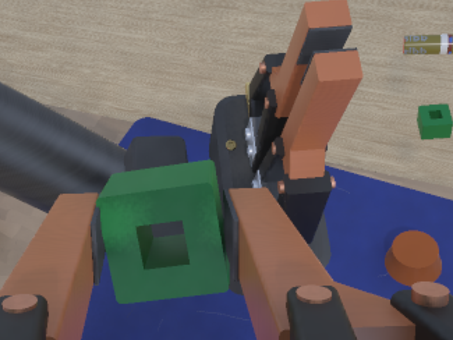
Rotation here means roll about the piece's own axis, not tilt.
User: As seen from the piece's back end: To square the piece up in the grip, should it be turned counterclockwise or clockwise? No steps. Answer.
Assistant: Clockwise

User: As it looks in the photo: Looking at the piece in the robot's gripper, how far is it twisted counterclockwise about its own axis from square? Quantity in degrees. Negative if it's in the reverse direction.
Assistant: 8

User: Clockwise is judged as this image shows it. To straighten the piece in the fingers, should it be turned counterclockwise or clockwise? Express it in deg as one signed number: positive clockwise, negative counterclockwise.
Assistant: 8
